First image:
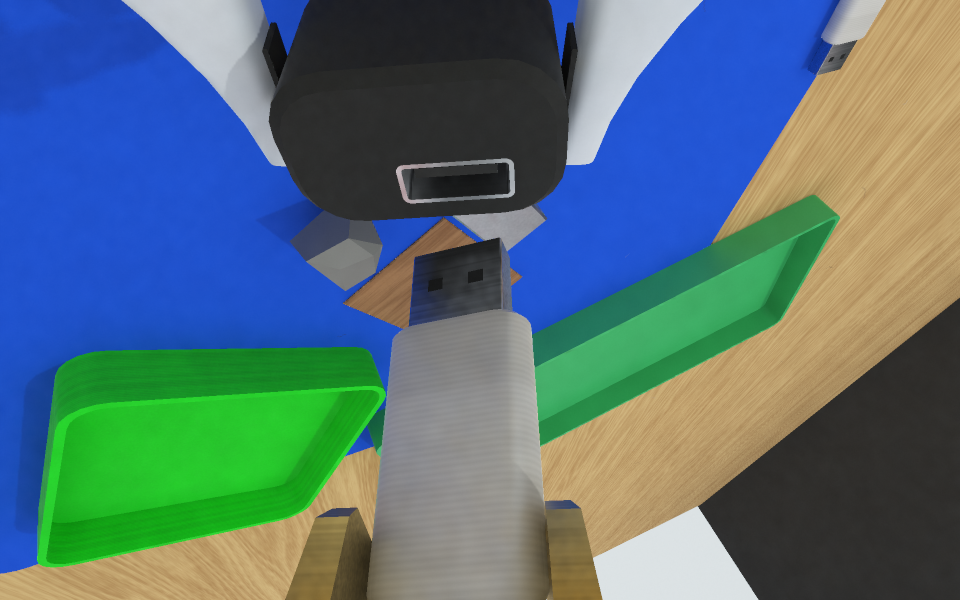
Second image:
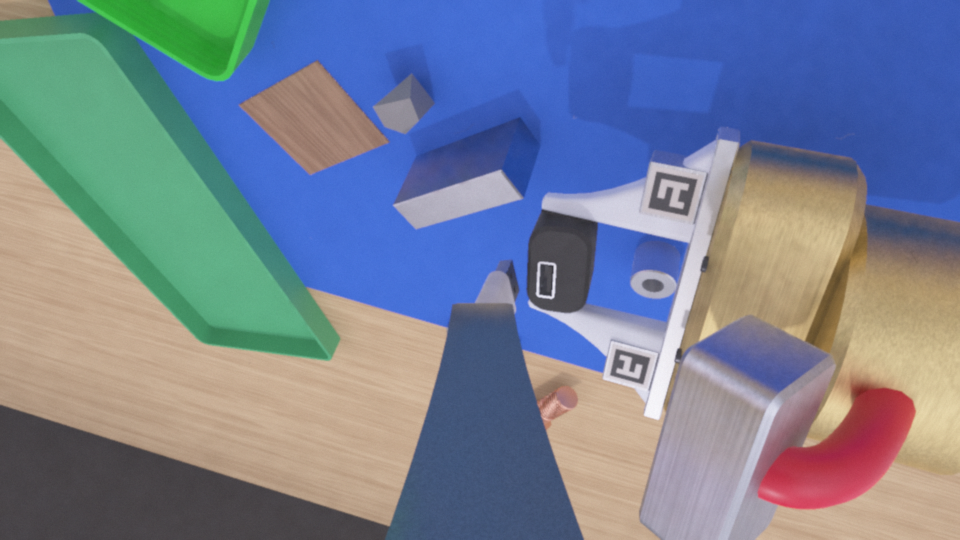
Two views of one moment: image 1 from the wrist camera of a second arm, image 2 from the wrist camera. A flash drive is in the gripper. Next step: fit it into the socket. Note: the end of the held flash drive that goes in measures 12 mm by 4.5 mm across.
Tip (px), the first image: [462, 256]
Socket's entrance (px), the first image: [456, 181]
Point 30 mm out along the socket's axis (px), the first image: [450, 424]
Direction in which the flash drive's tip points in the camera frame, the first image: [-0.02, -0.81, 0.59]
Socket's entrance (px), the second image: [546, 280]
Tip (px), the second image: [509, 275]
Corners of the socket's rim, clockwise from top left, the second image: [539, 263], [554, 264], [552, 296], [538, 295]
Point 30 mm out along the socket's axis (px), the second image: [529, 329]
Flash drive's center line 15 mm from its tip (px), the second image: [500, 298]
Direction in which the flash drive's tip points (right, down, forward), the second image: [0.24, -0.47, 0.85]
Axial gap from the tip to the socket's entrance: 1.1 mm
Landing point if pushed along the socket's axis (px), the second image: [510, 273]
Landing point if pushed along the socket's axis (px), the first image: [462, 250]

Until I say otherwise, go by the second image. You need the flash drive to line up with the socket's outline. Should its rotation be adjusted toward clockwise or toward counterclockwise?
It should be adjusted toward clockwise.

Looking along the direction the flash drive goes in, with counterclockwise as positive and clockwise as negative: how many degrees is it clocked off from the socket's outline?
14°

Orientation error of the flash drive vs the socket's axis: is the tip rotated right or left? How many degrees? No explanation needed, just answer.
Left, 1 degree

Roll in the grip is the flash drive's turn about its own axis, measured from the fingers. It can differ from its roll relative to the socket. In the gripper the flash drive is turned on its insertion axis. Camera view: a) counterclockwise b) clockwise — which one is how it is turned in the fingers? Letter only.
a

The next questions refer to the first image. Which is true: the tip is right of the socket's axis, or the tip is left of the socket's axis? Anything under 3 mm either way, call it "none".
none
